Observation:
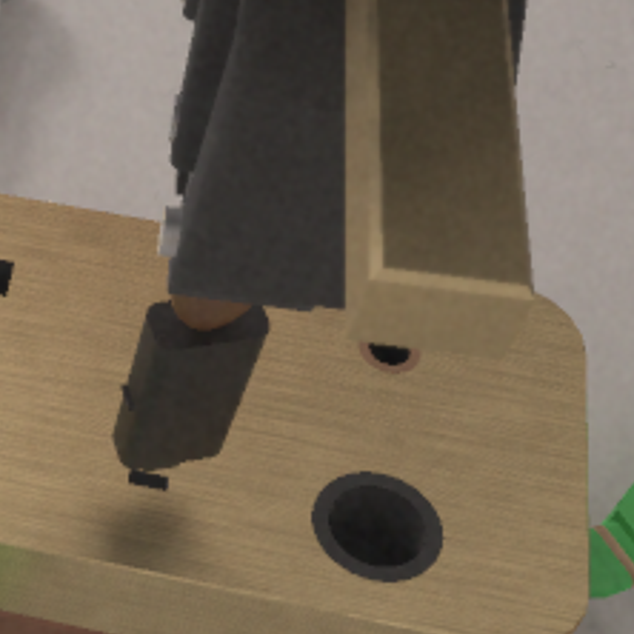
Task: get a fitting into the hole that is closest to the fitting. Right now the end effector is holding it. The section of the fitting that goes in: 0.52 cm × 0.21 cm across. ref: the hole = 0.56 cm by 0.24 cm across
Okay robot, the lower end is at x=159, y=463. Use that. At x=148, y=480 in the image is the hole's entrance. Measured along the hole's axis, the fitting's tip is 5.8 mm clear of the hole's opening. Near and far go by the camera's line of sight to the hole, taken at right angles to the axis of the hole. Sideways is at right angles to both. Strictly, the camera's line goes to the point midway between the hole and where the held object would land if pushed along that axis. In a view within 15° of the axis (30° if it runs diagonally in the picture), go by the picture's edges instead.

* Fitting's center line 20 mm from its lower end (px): x=186, y=383
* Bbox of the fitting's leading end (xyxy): [138, 454, 179, 472]
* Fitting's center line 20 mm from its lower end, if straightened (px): x=184, y=378
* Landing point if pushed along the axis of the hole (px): x=152, y=486

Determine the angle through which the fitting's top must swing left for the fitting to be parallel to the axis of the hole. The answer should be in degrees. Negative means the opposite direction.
+1.1

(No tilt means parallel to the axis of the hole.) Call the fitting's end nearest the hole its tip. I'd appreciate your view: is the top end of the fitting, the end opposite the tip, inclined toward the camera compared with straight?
Yes

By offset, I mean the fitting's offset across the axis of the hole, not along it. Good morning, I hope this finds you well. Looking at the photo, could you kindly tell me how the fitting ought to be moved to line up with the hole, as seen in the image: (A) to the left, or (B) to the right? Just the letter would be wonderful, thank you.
A

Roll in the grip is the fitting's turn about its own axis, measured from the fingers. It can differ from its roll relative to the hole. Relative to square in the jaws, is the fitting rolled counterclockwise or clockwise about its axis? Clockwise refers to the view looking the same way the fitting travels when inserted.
Counterclockwise

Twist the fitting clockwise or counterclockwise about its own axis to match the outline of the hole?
Clockwise

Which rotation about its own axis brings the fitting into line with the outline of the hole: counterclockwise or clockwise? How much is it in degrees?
24.7° clockwise
